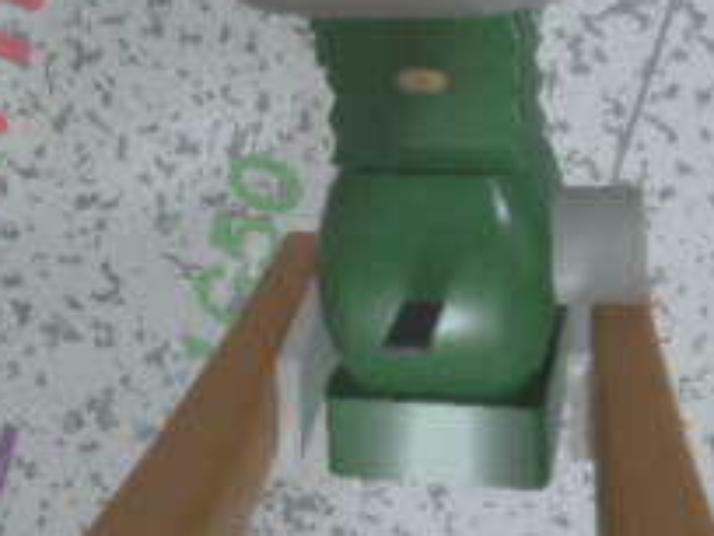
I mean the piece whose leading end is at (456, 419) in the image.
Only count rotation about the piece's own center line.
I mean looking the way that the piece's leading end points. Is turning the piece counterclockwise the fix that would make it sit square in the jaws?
yes

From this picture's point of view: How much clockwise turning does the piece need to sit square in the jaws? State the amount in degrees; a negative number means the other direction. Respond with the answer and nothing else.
-8

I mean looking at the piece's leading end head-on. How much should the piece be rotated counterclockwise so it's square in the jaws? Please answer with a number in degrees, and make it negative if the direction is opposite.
-8

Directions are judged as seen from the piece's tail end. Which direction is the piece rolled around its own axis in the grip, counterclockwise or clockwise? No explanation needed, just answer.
clockwise
